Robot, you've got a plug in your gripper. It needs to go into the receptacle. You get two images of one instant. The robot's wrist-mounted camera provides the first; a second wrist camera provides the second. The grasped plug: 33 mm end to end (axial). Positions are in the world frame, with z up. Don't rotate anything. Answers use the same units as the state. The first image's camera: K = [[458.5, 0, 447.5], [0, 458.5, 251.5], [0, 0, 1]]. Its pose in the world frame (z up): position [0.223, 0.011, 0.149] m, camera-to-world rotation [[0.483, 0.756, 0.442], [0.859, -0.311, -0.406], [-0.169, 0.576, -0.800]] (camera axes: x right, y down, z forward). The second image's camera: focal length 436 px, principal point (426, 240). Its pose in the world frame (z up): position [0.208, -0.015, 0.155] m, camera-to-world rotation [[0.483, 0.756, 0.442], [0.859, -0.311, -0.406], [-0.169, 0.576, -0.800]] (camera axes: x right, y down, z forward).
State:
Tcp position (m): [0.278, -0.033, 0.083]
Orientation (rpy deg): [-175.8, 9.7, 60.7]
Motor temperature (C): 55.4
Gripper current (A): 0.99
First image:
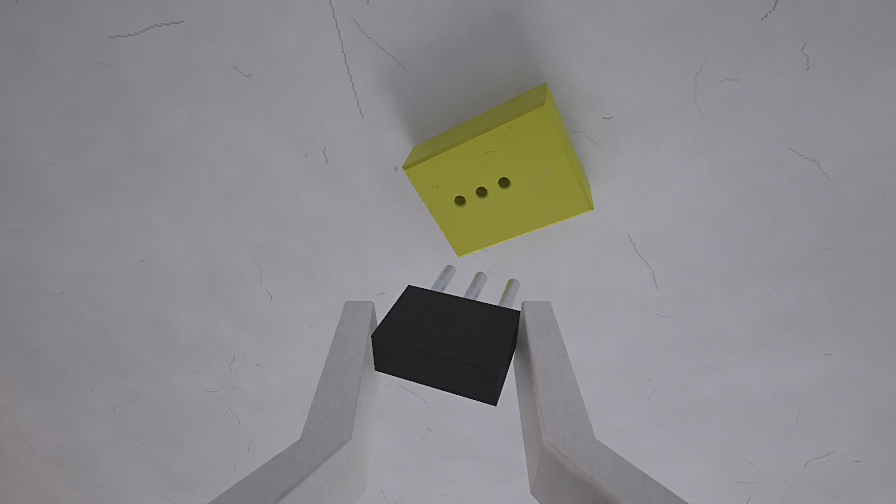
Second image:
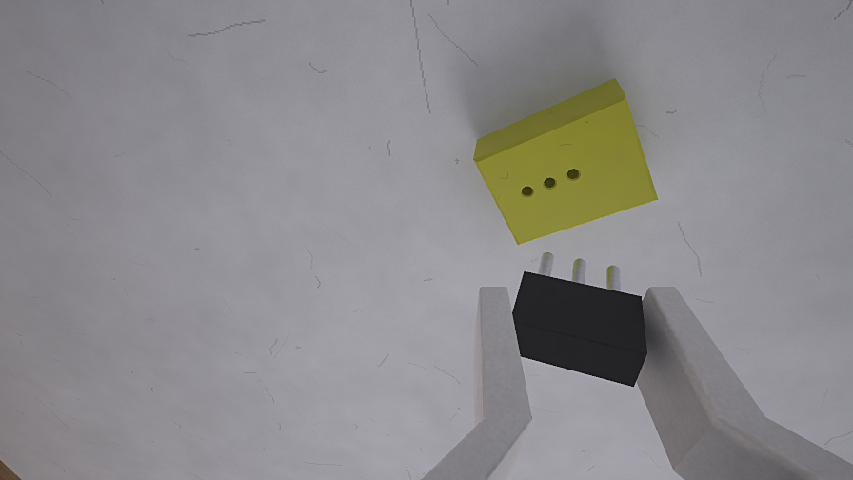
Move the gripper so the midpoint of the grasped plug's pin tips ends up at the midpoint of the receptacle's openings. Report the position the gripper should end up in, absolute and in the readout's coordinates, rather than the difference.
[0.276, -0.038, 0.039]
